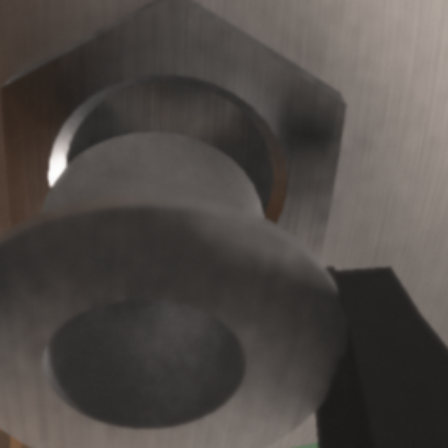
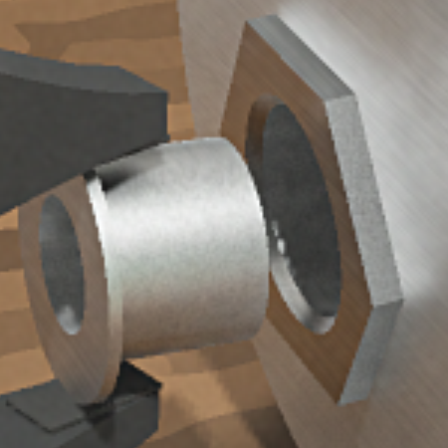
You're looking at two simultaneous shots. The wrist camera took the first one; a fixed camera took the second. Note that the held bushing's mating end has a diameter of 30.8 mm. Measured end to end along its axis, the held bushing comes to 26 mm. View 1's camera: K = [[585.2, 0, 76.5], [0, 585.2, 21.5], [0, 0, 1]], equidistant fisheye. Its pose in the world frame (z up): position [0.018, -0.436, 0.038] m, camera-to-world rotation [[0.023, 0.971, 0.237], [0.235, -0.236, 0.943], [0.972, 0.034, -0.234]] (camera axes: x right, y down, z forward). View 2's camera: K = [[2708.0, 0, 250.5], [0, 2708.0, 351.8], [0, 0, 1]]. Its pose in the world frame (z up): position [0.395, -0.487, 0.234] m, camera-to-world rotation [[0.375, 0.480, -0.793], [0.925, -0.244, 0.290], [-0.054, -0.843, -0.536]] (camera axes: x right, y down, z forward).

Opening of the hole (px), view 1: [166, 188]
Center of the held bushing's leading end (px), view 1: [151, 231]
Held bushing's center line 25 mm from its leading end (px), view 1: [144, 362]
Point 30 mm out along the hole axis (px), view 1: [137, 319]
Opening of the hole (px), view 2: [291, 214]
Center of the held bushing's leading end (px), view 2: [229, 238]
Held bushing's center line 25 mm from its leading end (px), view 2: [71, 263]
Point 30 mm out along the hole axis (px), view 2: [104, 260]
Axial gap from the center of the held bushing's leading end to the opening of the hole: 10.6 mm
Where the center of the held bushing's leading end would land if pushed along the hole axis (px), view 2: [294, 222]
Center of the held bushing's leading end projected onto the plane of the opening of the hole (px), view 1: [160, 193]
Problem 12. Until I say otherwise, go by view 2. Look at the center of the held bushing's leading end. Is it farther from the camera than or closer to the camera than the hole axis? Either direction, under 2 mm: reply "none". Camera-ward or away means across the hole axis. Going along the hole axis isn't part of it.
none
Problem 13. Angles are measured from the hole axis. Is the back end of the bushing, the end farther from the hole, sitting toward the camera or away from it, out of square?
Toward the camera
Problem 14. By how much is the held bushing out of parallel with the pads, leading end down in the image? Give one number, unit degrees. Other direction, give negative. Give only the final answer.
0
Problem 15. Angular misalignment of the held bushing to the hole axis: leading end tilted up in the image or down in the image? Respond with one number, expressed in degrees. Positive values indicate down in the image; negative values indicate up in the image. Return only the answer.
5
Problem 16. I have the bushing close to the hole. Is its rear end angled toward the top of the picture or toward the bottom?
Top
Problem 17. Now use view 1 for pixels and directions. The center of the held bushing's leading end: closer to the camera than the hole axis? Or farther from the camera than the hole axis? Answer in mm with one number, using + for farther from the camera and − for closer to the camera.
1.2
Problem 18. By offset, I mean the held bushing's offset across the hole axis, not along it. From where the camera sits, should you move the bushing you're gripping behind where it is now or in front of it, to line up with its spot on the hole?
In front
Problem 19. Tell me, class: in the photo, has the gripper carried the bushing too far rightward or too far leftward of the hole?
It has carried it too far leftward.
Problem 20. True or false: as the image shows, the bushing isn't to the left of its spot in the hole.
False
